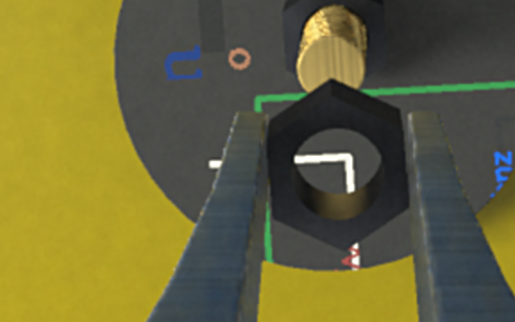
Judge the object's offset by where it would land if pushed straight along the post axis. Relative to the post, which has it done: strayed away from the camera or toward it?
away
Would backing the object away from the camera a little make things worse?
Yes
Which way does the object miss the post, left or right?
right
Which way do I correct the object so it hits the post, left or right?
left
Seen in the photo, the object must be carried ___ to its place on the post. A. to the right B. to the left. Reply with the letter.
B
